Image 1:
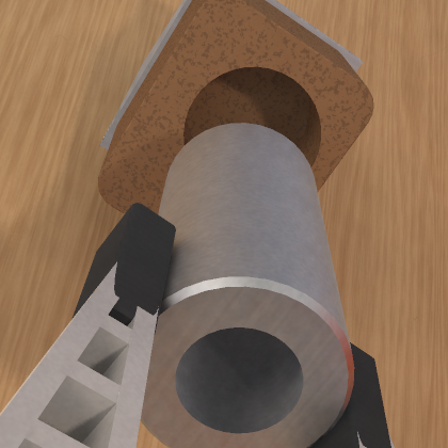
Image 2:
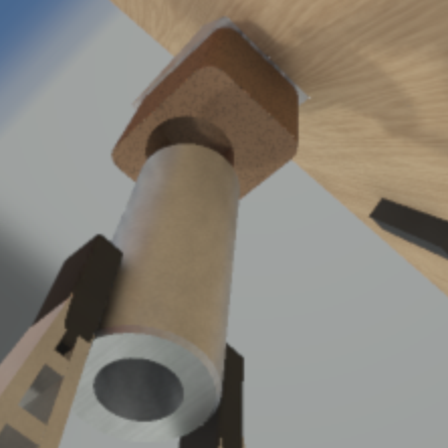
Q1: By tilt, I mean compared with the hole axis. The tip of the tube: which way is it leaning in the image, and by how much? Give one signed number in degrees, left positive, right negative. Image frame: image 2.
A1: 2°
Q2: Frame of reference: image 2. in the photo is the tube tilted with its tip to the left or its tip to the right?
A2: left
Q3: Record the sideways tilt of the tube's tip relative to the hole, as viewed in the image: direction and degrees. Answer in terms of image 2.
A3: Left, 2°
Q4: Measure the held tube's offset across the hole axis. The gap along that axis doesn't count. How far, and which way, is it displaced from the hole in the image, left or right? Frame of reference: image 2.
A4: 3.7 mm right
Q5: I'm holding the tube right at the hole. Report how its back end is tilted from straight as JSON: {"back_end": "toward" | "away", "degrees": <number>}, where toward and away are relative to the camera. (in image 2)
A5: {"back_end": "toward", "degrees": 2}
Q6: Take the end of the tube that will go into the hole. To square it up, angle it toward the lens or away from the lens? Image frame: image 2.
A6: Toward the lens
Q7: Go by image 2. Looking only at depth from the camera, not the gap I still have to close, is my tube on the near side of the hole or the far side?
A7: It's on the near side.
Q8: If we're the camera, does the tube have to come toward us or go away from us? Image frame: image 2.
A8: away from us
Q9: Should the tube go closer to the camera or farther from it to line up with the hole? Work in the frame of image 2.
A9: Farther
